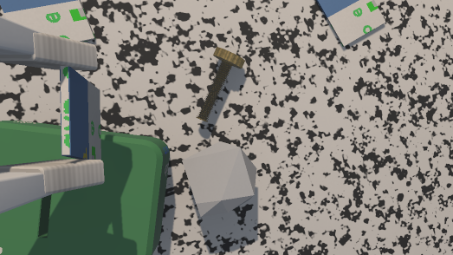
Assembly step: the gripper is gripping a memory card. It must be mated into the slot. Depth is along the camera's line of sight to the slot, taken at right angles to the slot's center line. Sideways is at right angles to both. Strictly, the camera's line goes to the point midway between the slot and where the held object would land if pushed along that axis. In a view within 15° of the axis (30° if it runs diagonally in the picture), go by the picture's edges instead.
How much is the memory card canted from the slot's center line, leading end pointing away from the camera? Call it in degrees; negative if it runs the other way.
3
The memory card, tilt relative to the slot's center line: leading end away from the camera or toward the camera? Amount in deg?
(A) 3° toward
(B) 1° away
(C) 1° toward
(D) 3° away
D
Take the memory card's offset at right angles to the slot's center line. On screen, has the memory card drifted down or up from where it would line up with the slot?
Up
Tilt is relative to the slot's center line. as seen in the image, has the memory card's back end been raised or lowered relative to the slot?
it's been raised.
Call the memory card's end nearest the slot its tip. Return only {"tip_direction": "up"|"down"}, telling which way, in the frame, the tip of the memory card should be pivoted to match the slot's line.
{"tip_direction": "up"}
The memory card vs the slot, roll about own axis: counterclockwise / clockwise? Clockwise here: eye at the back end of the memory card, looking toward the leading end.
counterclockwise
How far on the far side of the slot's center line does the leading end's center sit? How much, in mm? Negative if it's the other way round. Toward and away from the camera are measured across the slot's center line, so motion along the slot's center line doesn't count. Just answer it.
-26.3
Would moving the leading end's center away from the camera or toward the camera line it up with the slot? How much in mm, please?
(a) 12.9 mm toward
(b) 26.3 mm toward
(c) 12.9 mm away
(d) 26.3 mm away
d
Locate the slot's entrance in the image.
(45, 202)
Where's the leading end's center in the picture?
(97, 126)
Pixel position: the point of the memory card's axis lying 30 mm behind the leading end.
(67, 111)
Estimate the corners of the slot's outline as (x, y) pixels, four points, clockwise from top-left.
(44, 167), (53, 168), (46, 237), (37, 237)
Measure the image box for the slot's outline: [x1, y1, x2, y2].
[37, 167, 53, 237]
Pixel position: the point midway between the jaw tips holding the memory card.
(79, 115)
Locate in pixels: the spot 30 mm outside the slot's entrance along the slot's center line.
(5, 221)
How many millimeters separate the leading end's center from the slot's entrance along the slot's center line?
10.7 mm
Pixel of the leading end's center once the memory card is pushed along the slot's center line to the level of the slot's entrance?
(105, 125)
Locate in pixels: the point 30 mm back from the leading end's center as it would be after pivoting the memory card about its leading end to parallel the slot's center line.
(66, 128)
